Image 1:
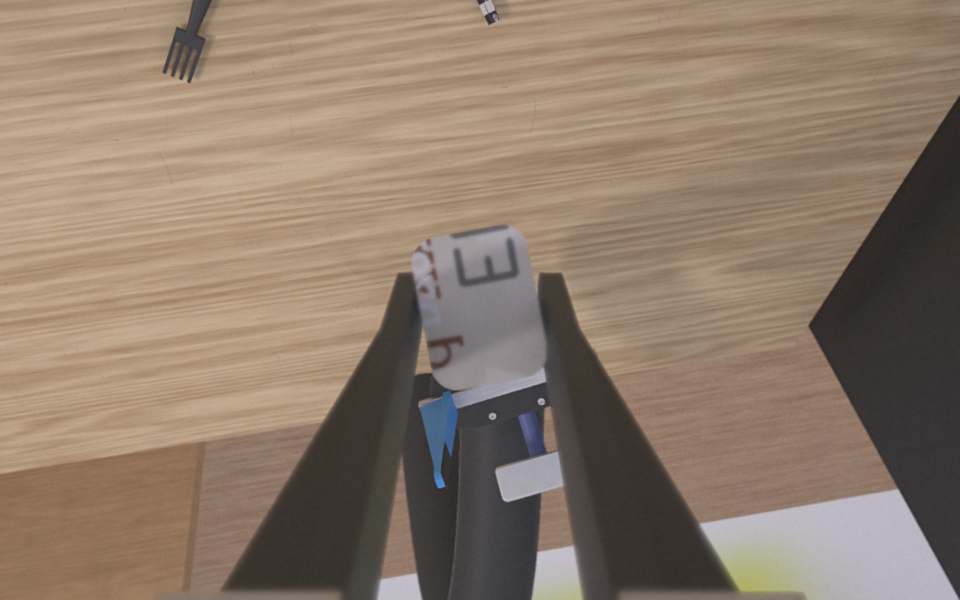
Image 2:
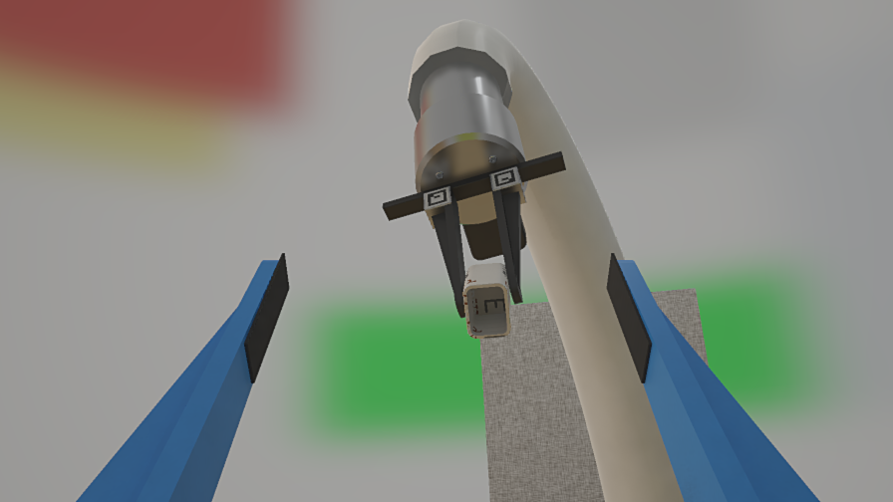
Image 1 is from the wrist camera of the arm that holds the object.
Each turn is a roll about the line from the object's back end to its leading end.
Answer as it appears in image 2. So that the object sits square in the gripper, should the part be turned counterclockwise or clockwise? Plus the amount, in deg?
11° counterclockwise
